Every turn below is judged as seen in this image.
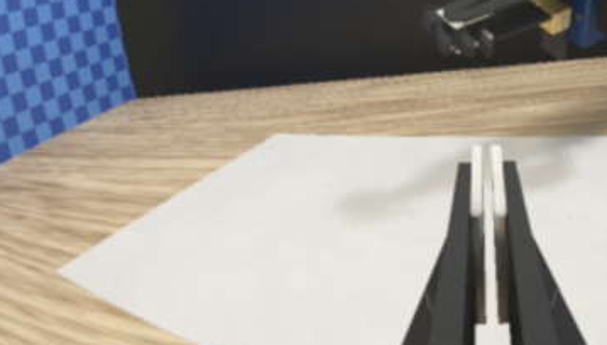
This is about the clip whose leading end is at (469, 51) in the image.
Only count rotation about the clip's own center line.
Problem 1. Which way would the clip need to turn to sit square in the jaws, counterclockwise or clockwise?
counterclockwise
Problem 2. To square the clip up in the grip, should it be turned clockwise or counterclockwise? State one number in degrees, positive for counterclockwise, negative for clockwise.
18.5
